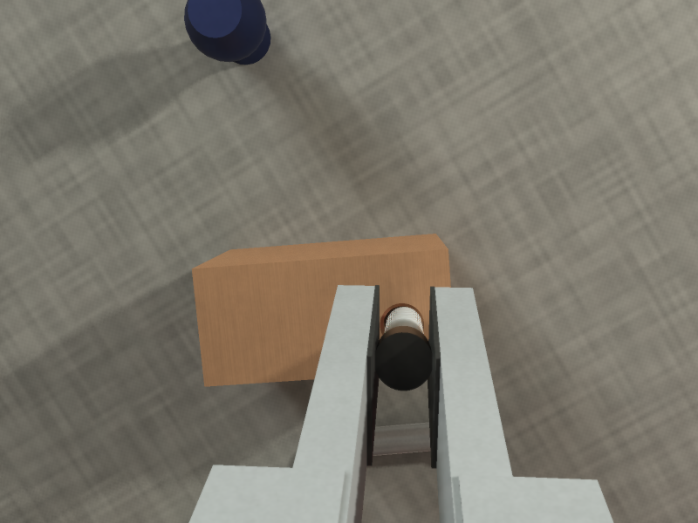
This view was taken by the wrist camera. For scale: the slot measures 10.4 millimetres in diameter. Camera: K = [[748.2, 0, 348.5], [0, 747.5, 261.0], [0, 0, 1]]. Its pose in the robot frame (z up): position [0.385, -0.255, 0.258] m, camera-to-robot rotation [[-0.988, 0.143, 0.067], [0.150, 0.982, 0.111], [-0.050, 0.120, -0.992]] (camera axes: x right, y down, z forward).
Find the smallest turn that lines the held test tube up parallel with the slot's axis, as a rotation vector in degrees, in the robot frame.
[-5, -1, 0]
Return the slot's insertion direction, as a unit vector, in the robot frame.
[0.00, 0.00, -1.00]
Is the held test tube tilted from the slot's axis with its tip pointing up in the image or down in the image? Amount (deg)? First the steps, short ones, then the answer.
Tip at (404, 324)
50 mm back along its center line: (403, 354)
If it were straight, that would be at (409, 372)
The difference has a component of 17.9 px up in the image
At about 4.64 px/mm, that's 17.9 / 4.64 = 3.9 mm
Its rear end leans asin(3.9 / 50) = 4° that way, so its tip points down in the image
Answer: down, 4 deg
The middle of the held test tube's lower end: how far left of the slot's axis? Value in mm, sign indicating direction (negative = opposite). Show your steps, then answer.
Tip at (404, 324), slot at (402, 325)
Gap along the axis ≈ 1.9 mm
Pushed straight in, it lands at (404, 322)
Its miss has a component of 1.9 px right
Scale that way ≈ 3.59 px/mm
Offset = 1.9 / 3.59 = 0.5 mm
Answer: -0.5
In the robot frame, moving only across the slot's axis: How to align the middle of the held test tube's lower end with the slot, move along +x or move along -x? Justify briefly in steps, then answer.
Move right ≈ -0.5 mm, along [-0.99, 0.15, 0.00]
Move down in the image ≈ 0.7 mm, along [0.15, 0.99, 0.00]
x: -0.5 × -0.99 + 0.7 × 0.15 = 0.6 mm
Answer: +x
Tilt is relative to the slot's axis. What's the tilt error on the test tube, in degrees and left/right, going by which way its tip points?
2° right
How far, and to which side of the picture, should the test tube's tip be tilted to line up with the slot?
2° to the left
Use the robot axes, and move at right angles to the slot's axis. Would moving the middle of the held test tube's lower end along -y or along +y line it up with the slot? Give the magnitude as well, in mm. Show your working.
Move right ≈ -0.5 mm, along [-0.99, 0.15, 0.00]
Move down in the image ≈ 0.7 mm, along [0.15, 0.99, 0.00]
y: -0.5 × 0.15 + 0.7 × 0.99 = 0.6 mm
Answer: +y, 0.6 mm
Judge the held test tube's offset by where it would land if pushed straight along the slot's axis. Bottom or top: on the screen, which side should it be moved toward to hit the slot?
bottom
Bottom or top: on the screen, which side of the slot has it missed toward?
top
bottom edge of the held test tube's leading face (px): (404, 339)
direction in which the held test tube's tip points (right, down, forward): [0.08, -0.04, 1.00]
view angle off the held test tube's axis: 7 deg
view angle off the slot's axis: 12 deg
